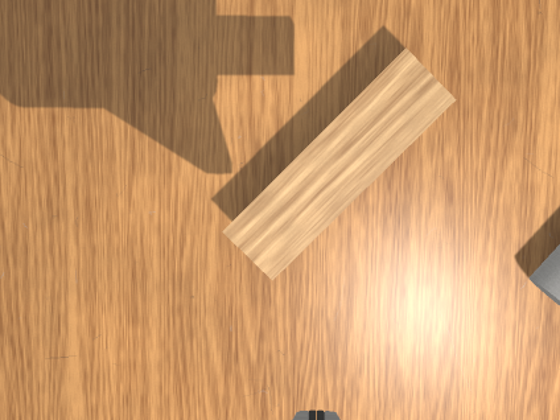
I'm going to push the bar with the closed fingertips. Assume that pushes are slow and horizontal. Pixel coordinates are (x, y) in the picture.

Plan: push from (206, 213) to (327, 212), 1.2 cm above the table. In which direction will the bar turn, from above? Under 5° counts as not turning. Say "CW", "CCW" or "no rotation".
CCW
